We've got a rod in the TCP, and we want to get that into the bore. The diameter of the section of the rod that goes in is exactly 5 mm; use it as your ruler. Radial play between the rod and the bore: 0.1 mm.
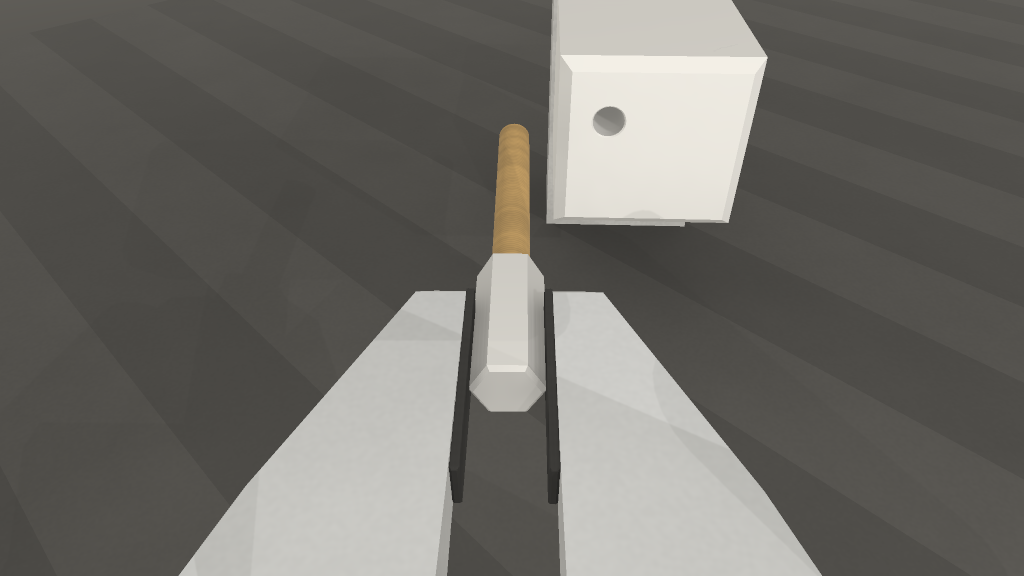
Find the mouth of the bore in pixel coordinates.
[608, 122]
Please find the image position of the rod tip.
[514, 137]
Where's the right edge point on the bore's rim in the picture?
[624, 121]
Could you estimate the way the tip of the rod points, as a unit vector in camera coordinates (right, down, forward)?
[0.02, -0.65, 0.76]
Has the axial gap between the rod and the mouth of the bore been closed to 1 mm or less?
Yes
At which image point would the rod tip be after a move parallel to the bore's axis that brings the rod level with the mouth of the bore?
[514, 136]
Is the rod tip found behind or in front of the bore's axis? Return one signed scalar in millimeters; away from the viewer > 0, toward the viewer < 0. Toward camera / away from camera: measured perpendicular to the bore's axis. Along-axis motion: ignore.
+1.8
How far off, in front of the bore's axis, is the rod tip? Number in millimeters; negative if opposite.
-1.8
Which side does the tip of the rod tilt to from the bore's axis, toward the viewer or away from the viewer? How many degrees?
Toward, 1.1 degrees
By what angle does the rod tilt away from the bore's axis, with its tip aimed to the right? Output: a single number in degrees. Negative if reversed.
-1.4
